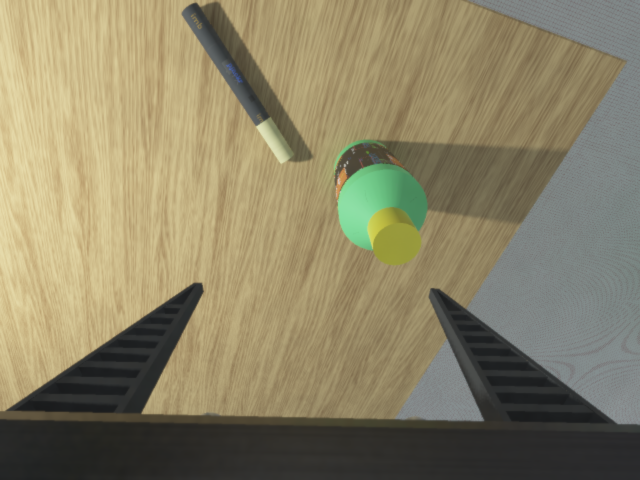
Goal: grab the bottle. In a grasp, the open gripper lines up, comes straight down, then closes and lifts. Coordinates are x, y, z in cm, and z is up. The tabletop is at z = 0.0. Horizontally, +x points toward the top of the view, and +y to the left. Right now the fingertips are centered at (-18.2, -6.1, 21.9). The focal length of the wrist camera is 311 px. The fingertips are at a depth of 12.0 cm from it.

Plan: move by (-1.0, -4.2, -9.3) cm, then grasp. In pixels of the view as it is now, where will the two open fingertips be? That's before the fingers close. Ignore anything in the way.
(316, 214) and (447, 218)

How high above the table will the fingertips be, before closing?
12.6 cm

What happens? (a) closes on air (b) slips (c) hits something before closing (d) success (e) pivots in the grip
d

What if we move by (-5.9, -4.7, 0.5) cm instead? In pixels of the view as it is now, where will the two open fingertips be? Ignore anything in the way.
(325, 400) and (514, 404)

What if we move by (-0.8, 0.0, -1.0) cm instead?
(214, 289) and (419, 293)
